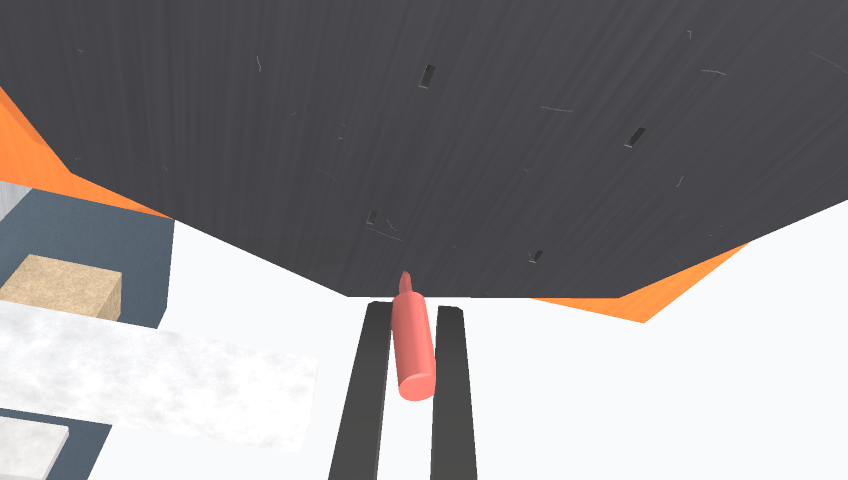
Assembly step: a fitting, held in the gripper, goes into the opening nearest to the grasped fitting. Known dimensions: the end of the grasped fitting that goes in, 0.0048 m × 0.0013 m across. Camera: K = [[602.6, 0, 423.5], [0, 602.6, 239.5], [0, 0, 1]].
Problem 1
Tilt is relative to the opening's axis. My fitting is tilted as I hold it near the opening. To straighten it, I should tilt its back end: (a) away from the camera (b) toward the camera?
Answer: a
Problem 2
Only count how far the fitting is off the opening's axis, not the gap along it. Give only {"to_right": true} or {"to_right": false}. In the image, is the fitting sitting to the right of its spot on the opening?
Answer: {"to_right": true}
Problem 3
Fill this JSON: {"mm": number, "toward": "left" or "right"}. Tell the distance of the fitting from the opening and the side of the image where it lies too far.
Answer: {"mm": 9, "toward": "right"}
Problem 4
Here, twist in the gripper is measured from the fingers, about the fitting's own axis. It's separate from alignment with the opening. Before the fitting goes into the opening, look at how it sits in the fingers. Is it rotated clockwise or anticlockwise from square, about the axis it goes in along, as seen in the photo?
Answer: It's rotated clockwise from square.
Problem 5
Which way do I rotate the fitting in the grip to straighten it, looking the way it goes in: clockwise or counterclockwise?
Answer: counterclockwise
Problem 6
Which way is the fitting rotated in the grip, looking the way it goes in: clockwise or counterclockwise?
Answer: clockwise
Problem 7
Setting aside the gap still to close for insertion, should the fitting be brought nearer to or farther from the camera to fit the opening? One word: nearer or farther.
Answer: nearer
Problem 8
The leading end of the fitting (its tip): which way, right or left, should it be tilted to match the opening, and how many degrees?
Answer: Right, 9°
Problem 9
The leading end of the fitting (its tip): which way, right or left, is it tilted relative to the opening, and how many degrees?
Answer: Left, 9°
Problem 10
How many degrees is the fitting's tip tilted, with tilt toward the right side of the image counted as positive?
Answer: -9°
